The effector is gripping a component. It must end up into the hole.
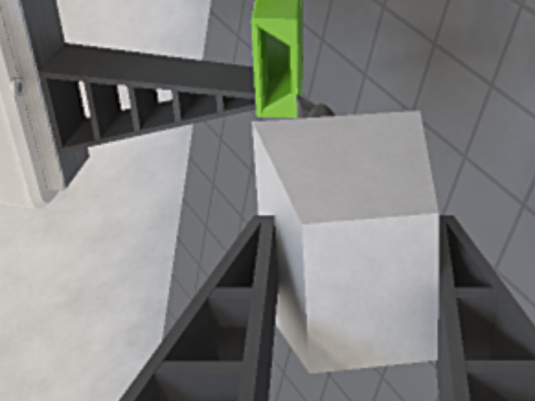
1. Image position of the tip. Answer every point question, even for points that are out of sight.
[309, 132]
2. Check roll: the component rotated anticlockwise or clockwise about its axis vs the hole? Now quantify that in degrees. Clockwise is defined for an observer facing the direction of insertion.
Anticlockwise, 1.5°
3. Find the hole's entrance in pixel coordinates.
[276, 71]
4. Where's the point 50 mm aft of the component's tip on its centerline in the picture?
[341, 215]
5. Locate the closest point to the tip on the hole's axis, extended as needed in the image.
[268, 124]
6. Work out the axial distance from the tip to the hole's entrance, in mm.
22.5 mm
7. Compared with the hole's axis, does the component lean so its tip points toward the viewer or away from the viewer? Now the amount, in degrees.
Away, 19.9°
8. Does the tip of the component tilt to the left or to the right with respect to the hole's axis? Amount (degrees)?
Left, 6.2°
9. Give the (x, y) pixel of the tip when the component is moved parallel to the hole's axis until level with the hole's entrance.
[312, 78]
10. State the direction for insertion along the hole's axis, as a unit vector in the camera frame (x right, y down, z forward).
[0.00, -0.62, 0.78]
